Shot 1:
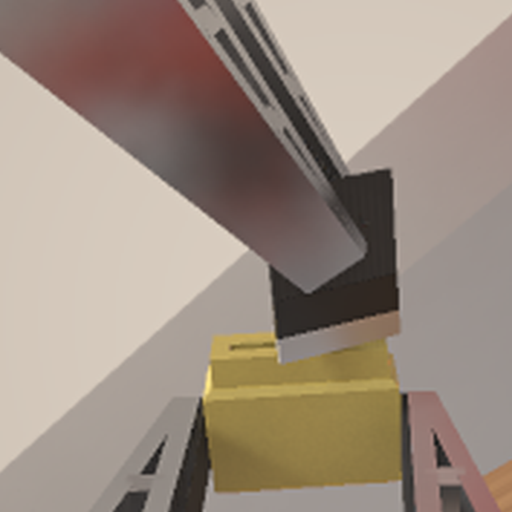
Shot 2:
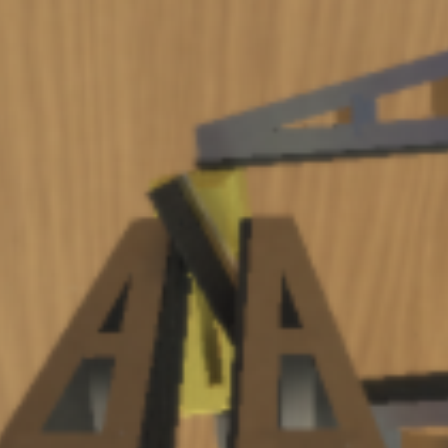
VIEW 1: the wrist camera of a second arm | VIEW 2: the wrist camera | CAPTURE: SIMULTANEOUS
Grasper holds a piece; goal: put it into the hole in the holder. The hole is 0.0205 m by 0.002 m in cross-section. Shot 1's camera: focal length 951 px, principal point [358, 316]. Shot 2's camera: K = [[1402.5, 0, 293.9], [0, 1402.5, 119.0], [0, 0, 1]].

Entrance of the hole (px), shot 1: [298, 342]
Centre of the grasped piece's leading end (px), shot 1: [340, 347]
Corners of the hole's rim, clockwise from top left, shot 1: [231, 343], [365, 334], [366, 340], [230, 349]
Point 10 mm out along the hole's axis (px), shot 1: [294, 282]
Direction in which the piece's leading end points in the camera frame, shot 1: [0.06, 0.91, 0.42]
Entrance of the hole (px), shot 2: [203, 299]
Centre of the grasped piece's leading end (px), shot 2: [222, 244]
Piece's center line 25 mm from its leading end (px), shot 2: [196, 274]
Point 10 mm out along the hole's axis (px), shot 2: [195, 312]
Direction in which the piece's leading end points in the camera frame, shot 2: [0.05, -0.03, 1.00]
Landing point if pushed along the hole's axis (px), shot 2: [222, 244]
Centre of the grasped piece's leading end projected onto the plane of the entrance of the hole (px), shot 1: [340, 349]
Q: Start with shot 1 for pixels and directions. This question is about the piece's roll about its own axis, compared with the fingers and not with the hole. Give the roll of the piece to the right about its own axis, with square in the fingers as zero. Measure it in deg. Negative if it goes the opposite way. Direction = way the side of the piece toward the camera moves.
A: 28
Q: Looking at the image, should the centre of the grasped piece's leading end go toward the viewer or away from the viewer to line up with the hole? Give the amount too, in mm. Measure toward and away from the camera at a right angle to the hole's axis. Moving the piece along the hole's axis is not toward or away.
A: Away, 3.2 mm
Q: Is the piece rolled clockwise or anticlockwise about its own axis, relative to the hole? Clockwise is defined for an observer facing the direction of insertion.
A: Anticlockwise
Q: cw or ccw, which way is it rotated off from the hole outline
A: ccw
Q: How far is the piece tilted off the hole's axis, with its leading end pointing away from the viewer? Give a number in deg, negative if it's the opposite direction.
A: -2
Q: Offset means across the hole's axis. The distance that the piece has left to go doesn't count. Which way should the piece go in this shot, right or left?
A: It should go left.
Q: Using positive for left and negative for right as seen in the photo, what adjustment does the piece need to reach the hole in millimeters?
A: +6.2 mm
